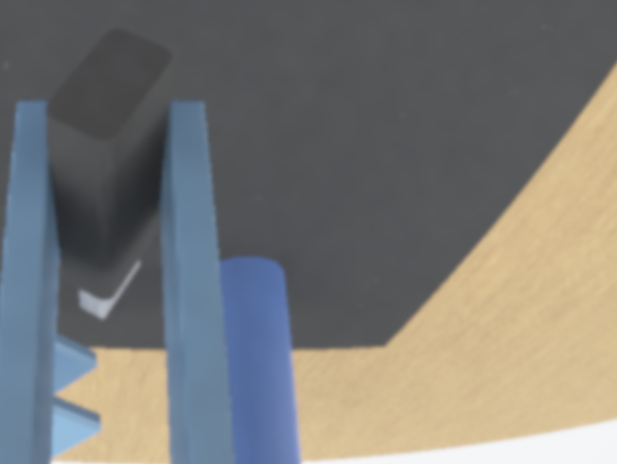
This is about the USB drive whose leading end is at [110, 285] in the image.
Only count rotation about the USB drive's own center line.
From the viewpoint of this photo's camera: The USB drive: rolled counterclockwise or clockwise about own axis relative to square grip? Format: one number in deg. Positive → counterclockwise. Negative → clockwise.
-30.9
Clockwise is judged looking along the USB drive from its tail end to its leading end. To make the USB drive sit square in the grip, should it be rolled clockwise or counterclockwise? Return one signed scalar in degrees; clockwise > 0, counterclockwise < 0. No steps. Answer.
-30.9
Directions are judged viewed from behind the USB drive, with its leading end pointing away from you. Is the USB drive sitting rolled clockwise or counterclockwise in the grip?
clockwise
